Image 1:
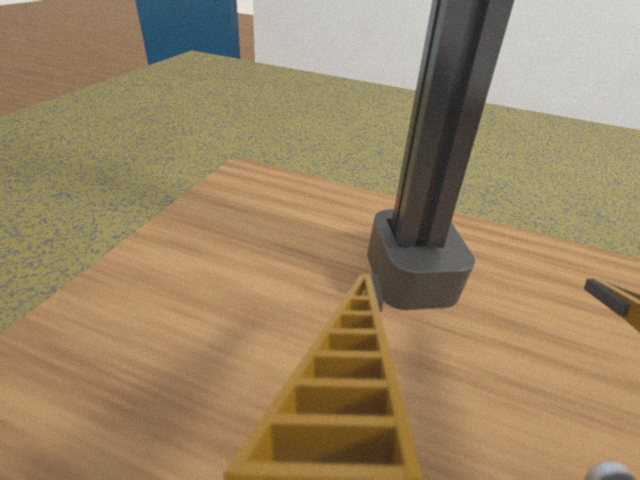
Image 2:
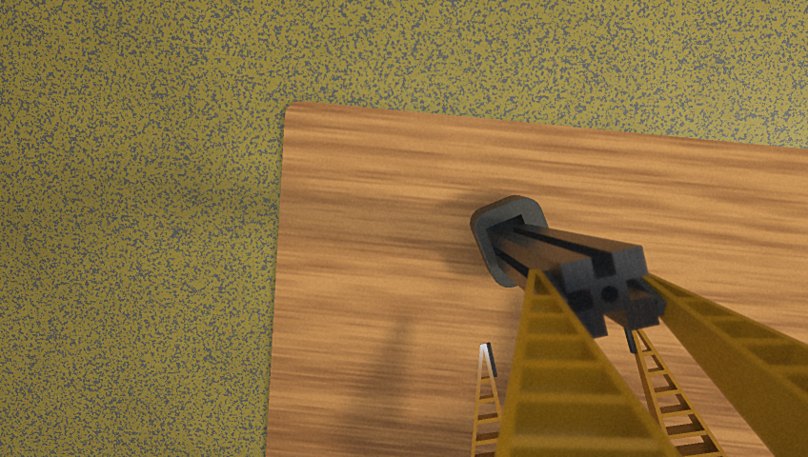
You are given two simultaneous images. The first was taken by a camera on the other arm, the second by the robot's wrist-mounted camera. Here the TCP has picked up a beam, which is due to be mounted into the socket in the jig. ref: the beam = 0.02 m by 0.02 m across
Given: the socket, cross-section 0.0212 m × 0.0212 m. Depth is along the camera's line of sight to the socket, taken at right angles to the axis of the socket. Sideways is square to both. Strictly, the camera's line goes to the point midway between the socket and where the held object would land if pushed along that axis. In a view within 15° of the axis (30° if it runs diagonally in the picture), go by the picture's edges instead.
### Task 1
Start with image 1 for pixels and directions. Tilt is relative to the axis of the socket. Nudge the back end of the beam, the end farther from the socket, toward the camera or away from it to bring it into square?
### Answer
Toward the camera
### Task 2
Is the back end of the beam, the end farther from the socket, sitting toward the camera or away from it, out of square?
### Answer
Away from it
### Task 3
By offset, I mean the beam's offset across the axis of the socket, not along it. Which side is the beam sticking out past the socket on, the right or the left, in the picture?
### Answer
right
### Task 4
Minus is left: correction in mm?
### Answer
-1.5 mm
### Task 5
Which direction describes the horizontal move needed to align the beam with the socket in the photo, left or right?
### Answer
Left
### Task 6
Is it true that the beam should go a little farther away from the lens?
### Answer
Yes
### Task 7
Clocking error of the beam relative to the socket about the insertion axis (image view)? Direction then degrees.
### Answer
CW 9 deg
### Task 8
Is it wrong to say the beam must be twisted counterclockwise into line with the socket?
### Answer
No
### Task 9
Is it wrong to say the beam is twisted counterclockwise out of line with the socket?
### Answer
Yes
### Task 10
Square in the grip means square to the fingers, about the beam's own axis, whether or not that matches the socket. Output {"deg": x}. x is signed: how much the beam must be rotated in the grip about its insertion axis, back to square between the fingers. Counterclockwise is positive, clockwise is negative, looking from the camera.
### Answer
{"deg": -14}
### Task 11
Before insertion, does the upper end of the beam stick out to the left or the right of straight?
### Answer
left
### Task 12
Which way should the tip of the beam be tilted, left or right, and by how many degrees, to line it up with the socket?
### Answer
Left, 3 degrees
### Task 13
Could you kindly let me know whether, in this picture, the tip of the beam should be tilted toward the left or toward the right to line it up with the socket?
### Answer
The tip should be tilted toward the left.
